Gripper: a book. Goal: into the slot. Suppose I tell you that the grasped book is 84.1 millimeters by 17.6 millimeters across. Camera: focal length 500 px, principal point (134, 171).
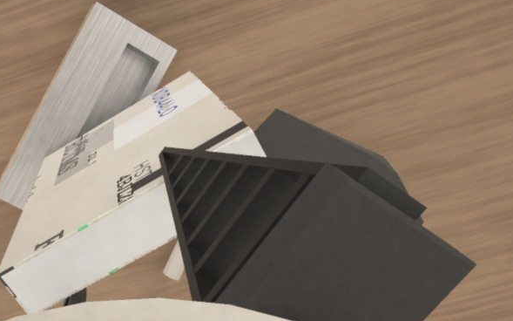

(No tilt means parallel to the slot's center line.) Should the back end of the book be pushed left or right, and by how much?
Right, 5°
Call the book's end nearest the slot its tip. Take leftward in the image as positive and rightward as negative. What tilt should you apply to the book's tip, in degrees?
5°
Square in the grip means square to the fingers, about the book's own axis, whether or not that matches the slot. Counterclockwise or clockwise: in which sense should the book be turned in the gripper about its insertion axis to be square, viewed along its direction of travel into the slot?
Counterclockwise
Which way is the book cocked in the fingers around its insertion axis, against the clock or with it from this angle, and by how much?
With the clock, 26°
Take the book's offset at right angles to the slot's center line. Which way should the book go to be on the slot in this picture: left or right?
left
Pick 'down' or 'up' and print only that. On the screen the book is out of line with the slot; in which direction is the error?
down
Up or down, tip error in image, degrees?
Up 9°
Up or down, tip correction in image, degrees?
Down 9°
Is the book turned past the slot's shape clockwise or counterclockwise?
clockwise
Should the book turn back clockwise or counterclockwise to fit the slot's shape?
counterclockwise
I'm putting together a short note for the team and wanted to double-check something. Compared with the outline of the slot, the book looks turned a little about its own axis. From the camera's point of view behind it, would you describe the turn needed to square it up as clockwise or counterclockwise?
Counterclockwise
